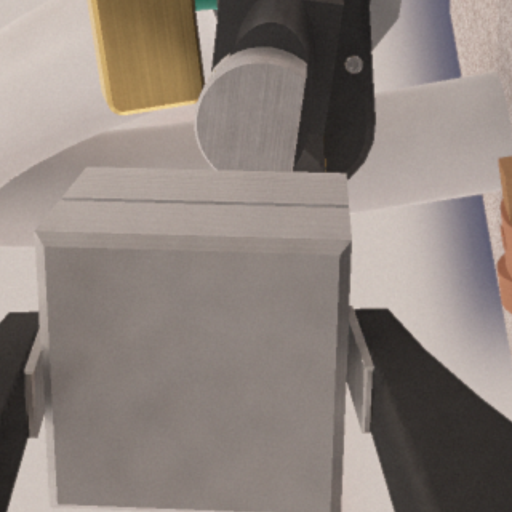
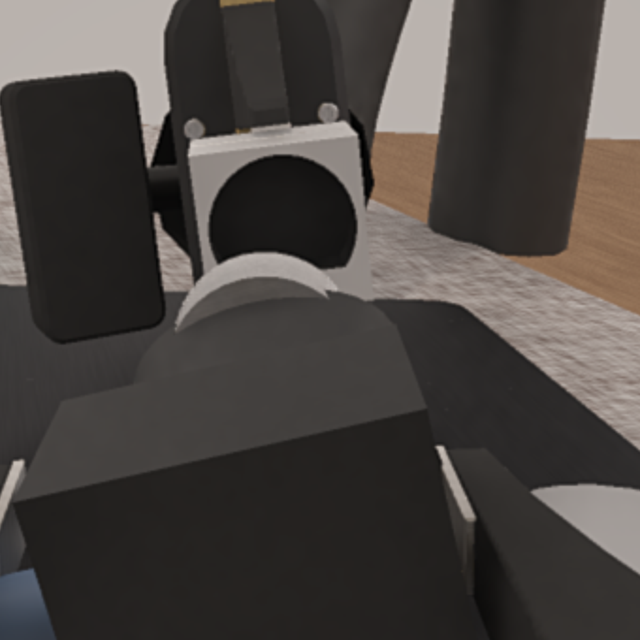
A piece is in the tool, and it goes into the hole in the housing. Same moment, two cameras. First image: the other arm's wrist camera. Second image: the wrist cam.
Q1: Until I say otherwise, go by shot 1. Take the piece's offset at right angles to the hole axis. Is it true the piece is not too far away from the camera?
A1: Yes
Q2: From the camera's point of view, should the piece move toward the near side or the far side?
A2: Toward the far side.
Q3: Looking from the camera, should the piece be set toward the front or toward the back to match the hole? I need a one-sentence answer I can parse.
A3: It should be set toward the back.
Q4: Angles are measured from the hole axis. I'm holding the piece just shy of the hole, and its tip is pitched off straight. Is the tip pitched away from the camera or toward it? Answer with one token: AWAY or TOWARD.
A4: AWAY
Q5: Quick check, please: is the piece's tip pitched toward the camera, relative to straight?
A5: No
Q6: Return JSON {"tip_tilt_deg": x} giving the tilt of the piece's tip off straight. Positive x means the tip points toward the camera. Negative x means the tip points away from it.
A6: {"tip_tilt_deg": -2}
